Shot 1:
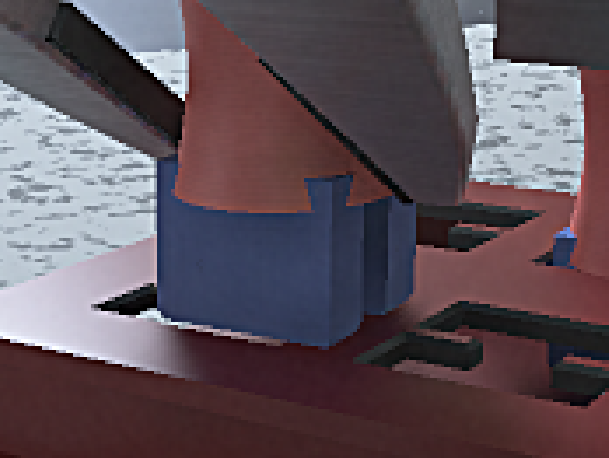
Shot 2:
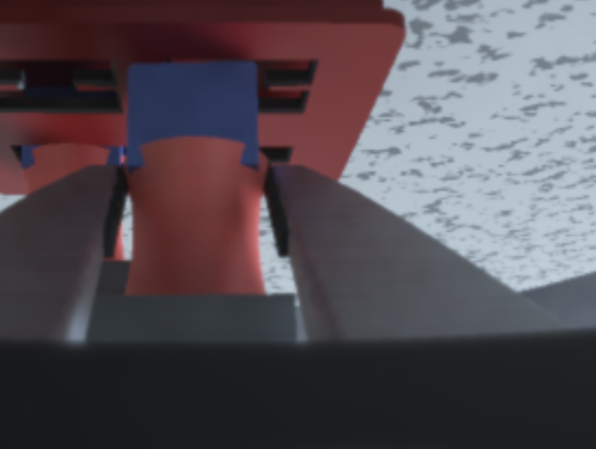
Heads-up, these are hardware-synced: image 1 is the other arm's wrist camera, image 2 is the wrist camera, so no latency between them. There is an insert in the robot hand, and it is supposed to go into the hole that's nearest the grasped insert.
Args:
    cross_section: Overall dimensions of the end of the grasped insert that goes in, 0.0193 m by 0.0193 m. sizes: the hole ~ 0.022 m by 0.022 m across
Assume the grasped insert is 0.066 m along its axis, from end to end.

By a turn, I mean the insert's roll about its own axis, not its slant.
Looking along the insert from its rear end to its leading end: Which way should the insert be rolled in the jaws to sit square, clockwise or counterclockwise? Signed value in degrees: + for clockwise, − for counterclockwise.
3.2

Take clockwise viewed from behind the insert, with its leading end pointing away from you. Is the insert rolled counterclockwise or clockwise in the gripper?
Counterclockwise
